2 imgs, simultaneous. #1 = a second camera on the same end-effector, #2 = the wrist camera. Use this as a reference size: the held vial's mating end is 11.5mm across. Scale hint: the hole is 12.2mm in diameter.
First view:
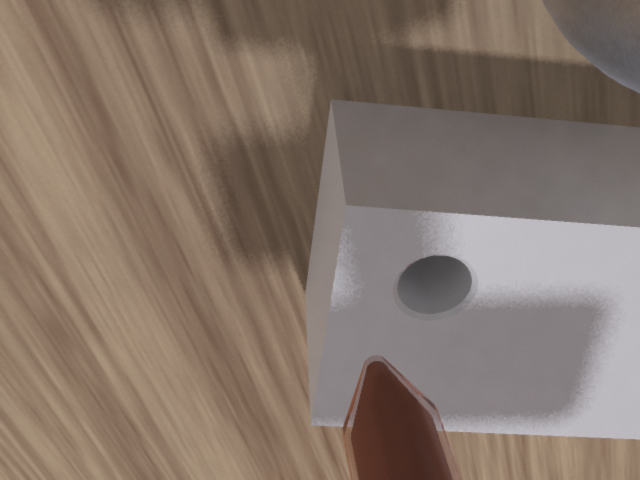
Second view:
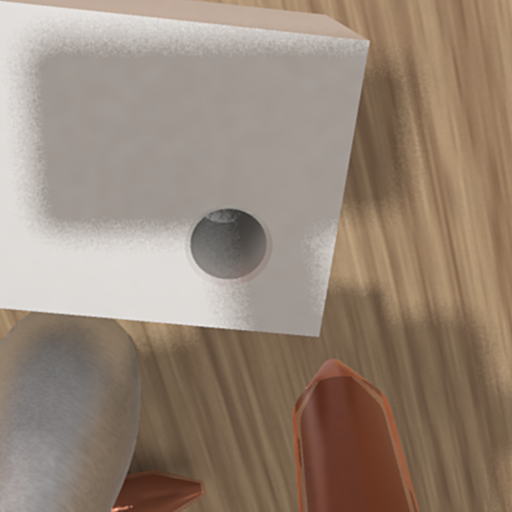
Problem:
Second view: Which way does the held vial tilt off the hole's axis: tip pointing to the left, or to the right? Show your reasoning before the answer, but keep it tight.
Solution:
Tip at x=333, y=368
20 mm back along its center line: x=352, y=478
If it were straight, that would be at x=366, y=477
The difference has a component of 14.4 px to the left
At about 9.72 px/mm, that's 14.4 / 9.72 = 1.5 mm
Its tail end leans asin(1.5 / 20) = 4° that way, so its tip points to the right
Answer: right
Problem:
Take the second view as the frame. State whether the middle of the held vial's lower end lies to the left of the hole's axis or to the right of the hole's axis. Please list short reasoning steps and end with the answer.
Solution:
Tip at x=333, y=368, hole at x=228, y=246
Gap along the axis ≈ 23.4 mm
Pushed straight in, it lands at x=307, y=286
Its miss has a component of 69.5 px to the right
Scale that way ≈ 6.29 px/mm
Offset = 69.5 / 6.29 = 11.0 mm
Answer: right
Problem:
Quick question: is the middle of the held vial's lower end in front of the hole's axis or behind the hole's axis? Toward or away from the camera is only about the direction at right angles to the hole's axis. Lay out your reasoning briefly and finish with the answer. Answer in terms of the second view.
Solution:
The second view: tip at x=333, y=368, hole at x=228, y=246
The first view: tip at x=374, y=363, hole at x=435, y=288
Let g be the gap along the axis, d the offset away from the second view's camera, and s the offset to the right in the second view
s ≈ 11.0 mm
In the second view it looks 16.8 mm out along the axis: 0.4 g + 0.91 d - 0.11 s = 16.8
In the first view it looks 7.1 mm out along the axis: 0.65 g - 0.76 d - 0.08 s = 7.1
Solving: g = 23.4 mm, d = 9.5 mm
Answer: behind
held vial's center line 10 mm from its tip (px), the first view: x=390, y=424
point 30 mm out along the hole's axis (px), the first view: x=478, y=437
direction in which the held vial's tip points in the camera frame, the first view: [-0.12, -0.56, 0.82]
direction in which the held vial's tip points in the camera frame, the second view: [0.06, -0.30, 0.95]
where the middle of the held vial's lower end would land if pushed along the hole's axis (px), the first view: x=358, y=255
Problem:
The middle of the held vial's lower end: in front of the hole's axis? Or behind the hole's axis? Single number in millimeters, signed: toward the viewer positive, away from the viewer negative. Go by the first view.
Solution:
9.9
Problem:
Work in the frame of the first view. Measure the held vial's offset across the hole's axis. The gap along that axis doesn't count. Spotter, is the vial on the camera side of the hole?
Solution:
Yes
